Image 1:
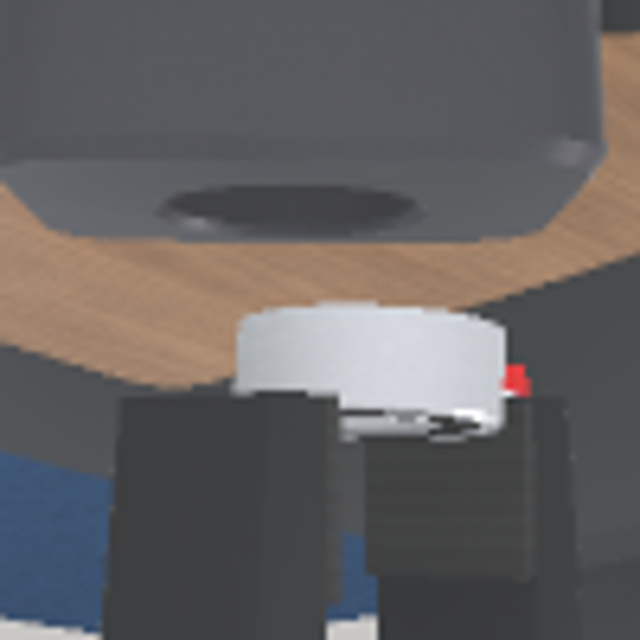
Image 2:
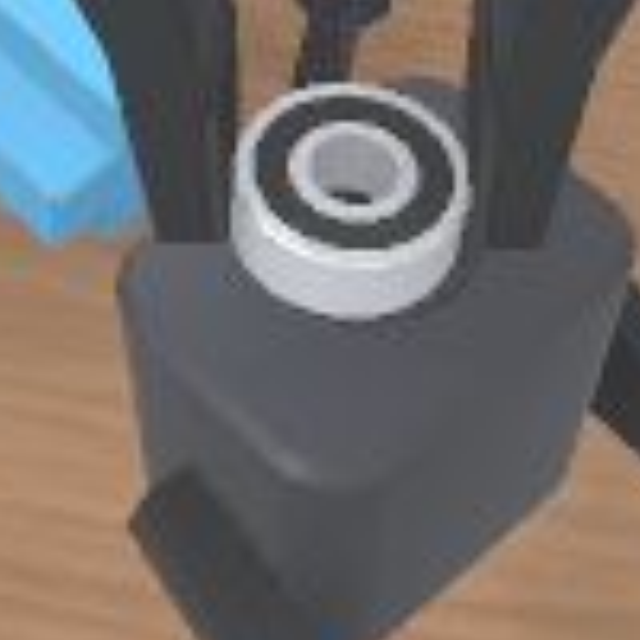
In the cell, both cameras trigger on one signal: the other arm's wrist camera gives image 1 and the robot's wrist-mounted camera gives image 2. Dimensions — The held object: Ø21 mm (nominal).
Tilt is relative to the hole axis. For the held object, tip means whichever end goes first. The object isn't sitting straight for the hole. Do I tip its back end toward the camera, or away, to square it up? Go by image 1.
Away

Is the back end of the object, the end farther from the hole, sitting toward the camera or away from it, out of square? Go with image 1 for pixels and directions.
Toward the camera

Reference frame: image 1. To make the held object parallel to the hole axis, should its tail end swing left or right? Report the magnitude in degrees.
right, 3 degrees

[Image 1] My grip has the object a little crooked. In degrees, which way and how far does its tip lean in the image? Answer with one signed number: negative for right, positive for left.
-3°

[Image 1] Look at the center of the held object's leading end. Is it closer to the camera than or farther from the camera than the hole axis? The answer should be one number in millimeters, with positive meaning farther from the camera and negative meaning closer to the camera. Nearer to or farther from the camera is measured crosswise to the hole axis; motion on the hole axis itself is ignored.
-3.1

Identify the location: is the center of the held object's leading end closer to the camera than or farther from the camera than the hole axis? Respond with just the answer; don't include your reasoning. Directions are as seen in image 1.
closer

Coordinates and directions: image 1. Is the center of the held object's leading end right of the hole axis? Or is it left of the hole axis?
right
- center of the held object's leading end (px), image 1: [371, 331]
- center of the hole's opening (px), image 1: [291, 213]
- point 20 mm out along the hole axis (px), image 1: [289, 454]
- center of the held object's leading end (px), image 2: [344, 221]
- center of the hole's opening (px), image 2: [366, 235]
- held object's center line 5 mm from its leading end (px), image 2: [350, 187]
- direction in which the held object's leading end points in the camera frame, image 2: [-0.10, 0.63, 0.77]
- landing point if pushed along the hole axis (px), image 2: [341, 289]
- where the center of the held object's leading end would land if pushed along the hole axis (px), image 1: [371, 206]

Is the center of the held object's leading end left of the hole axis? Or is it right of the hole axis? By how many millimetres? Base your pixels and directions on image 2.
left, 2.2 mm

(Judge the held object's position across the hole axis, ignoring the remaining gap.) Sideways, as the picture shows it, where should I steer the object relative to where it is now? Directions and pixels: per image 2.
Further right

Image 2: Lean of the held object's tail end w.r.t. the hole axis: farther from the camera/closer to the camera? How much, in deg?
closer, 1 degree
